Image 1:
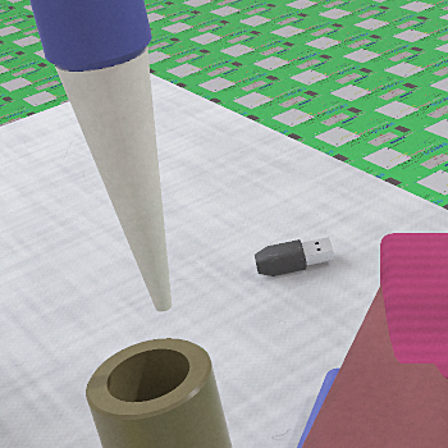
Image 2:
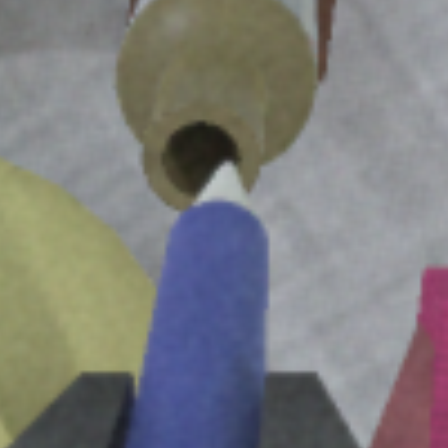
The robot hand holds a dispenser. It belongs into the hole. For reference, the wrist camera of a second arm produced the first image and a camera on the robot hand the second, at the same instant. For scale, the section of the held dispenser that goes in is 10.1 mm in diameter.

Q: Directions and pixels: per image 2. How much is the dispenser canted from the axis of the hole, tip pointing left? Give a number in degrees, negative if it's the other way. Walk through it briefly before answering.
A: Tip at (227, 170)
50 mm back along its center line: (212, 296)
If it were straight, that would be at (208, 308)
The difference has a component of 2.1 px right
At about 9.66 px/mm, that's 2.1 / 9.66 = 0.2 mm
Its rear end leans asin(0.2 / 50) = 0° that way
Answer: 0
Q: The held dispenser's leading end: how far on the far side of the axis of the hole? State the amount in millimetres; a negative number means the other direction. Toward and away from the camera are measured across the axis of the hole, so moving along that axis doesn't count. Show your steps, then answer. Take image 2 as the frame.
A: Image 2: tip at (227, 170), hole at (201, 159)
Image 1: tip at (163, 307), hole at (148, 374)
Let g be the gap along the axis, d the offset away from image 2's camera, and s the offset to the right in image 2
s ≈ 3.6 mm
In image 2 it looks 0.8 mm out along the axis: 0.28 g + 0.96 d - 0.02 s = 0.8
In image 1 it looks 7.3 mm out along the axis: 0.82 g - 0.53 d - 0.23 s = 7.3
Solving: g = 8.8 mm, d = -1.7 mm
Answer: -1.7
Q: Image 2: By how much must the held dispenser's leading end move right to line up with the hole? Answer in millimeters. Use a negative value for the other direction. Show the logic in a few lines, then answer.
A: Tip at (227, 170), hole at (201, 159)
Gap along the axis ≈ 8.8 mm
Pushed straight in, it lands at (230, 152)
Its miss has a component of 27.1 px right
Scale that way ≈ 7.57 px/mm
Offset = 27.1 / 7.57 = 3.6 mm
Answer: -3.6
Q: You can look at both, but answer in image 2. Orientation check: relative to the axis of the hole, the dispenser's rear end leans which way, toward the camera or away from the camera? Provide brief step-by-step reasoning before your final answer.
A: Tip at (227, 170)
50 mm back along its center line: (212, 296)
If it were straight, that would be at (208, 308)
The difference has a component of 12.5 px toward the camera
At about 9.15 px/mm, that's 12.5 / 9.15 = 1.4 mm
Its rear end leans asin(1.4 / 50) = 2° that way, so its tip points away from the camera
Answer: toward
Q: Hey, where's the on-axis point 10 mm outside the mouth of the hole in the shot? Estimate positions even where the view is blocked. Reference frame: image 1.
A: (129, 309)
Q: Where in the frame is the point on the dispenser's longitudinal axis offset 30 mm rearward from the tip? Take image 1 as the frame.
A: (107, 78)
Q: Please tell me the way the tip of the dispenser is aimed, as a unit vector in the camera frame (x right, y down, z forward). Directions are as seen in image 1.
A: [0.12, 0.89, 0.44]
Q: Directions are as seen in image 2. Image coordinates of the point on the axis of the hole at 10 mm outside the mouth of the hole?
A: (197, 181)
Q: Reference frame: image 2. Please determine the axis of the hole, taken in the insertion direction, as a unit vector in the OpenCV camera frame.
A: [-0.01, -0.21, 0.98]
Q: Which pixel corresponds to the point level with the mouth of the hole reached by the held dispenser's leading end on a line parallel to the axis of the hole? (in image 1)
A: (179, 364)
